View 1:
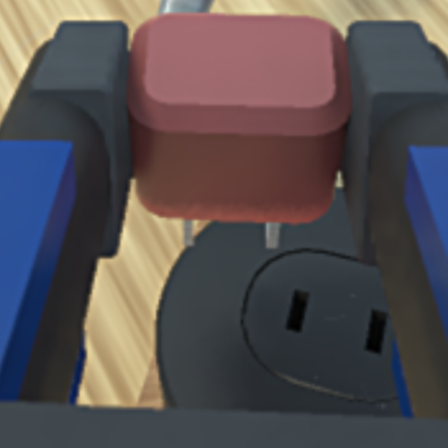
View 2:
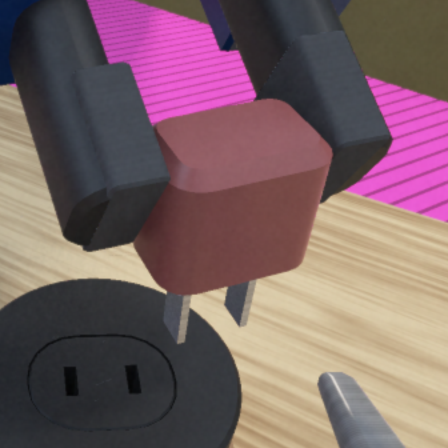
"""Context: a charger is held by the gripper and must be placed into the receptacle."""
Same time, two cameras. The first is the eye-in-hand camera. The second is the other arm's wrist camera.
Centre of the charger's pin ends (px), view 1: (229, 229)
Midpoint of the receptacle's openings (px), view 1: (336, 320)
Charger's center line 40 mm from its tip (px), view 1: (238, 67)
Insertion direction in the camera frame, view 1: [0.08, 0.70, 0.71]
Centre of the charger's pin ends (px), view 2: (204, 324)
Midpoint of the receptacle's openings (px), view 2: (102, 380)
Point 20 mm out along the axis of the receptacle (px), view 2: (111, 314)
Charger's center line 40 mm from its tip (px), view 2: (235, 142)
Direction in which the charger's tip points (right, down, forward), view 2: [0.00, 0.69, 0.72]
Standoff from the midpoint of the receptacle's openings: 17.6 mm
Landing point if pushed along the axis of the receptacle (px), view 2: (189, 381)
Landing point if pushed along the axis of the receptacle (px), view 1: (231, 287)

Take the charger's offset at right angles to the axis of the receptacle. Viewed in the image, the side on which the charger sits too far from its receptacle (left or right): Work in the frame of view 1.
Left

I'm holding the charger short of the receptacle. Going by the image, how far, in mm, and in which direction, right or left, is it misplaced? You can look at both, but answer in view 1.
17.4 mm, left

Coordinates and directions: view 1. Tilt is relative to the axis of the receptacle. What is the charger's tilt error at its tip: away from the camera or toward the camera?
The tip is off by 3° away from the camera.

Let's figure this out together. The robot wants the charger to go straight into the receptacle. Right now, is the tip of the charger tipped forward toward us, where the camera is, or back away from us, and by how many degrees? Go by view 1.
Back away from us, 3 degrees.

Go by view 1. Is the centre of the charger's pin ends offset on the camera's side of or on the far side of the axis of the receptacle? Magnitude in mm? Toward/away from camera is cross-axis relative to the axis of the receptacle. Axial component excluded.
Far side, 4.0 mm

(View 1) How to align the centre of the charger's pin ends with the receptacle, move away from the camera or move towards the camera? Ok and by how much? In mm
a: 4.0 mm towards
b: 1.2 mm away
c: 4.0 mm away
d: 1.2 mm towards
a

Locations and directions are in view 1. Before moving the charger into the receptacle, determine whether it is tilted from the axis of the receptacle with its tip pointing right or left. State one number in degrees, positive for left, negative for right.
3

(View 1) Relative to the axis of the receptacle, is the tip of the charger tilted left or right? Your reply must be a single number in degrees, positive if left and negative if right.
3

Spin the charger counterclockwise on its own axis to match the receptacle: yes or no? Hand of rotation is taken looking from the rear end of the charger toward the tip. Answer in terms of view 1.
No

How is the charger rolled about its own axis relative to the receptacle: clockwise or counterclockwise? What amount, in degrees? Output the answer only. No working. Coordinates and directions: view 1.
Counterclockwise, 15 degrees
